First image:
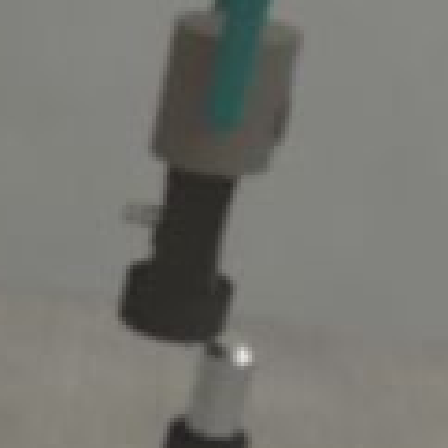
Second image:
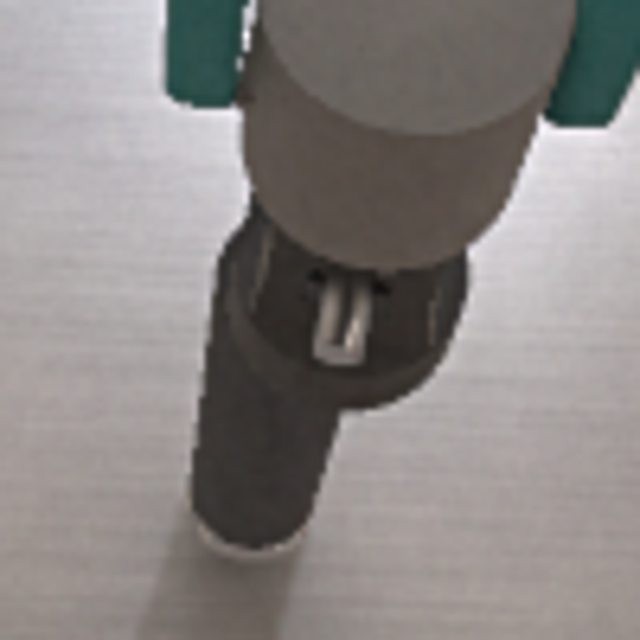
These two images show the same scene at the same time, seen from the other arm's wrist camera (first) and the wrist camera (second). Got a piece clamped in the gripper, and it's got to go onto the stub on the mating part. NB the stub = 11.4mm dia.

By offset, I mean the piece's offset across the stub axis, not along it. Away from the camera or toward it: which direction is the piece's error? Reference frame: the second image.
Toward the camera.

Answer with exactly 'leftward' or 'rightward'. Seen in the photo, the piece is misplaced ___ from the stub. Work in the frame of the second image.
rightward

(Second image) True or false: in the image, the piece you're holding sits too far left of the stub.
False

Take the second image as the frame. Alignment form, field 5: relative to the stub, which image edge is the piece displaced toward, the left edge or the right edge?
Right edge
